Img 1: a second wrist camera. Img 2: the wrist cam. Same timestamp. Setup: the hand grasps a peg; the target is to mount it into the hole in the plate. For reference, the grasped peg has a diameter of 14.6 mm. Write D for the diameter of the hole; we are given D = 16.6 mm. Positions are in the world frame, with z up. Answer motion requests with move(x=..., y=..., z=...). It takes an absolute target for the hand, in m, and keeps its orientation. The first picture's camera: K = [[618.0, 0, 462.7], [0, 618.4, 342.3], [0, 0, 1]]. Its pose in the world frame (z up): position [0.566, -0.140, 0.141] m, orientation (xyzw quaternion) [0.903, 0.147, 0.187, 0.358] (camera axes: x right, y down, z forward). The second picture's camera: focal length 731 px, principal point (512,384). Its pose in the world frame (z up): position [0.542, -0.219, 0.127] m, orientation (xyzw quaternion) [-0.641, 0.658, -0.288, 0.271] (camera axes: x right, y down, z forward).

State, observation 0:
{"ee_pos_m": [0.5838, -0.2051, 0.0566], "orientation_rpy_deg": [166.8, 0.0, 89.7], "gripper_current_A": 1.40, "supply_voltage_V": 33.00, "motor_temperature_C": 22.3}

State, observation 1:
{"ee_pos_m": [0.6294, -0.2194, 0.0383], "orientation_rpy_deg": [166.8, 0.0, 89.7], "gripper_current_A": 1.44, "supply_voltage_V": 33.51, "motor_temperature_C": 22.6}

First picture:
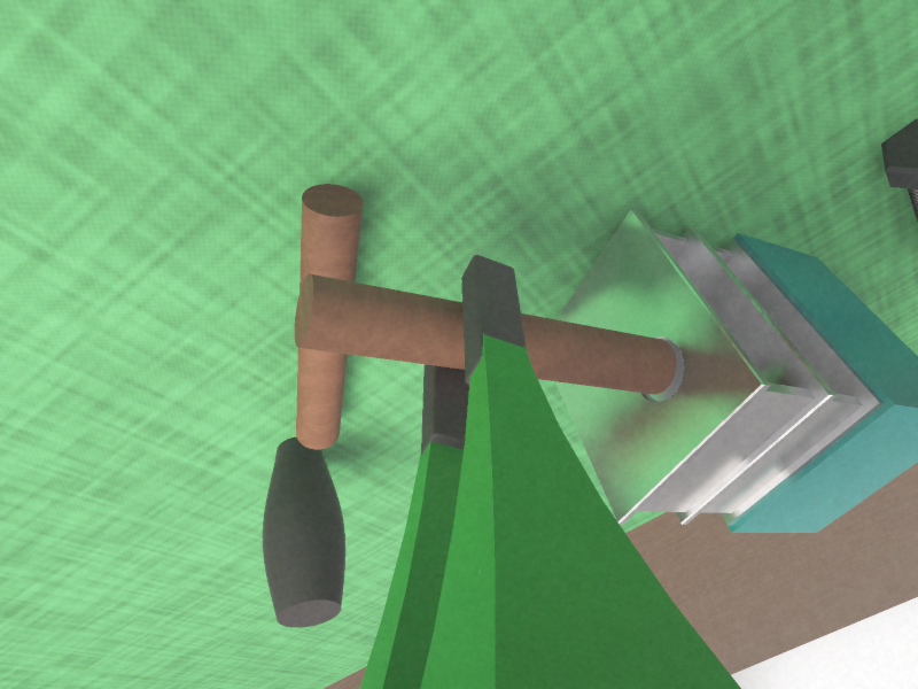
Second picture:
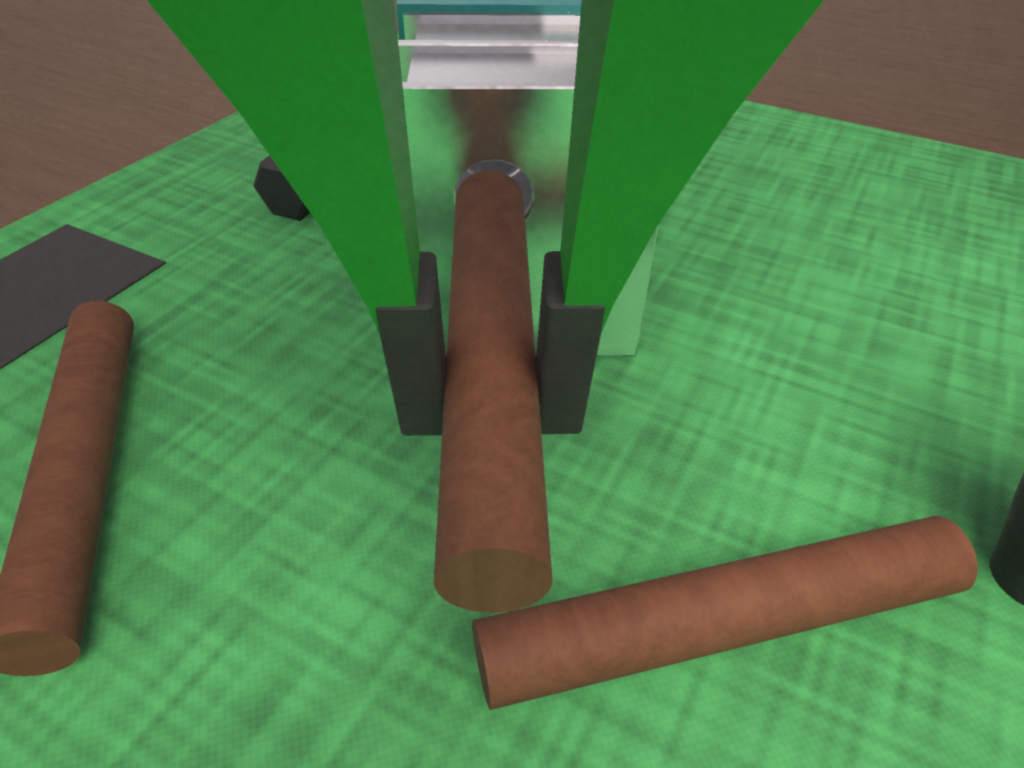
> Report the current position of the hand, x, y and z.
[0.6294, -0.2194, 0.0383]
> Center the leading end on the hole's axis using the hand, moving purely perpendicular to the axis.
move(x=0.6294, y=-0.2204, z=0.0382)
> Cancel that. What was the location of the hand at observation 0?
[0.5838, -0.2051, 0.0566]
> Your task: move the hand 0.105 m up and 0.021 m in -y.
move(x=0.6294, y=-0.2404, z=0.1433)
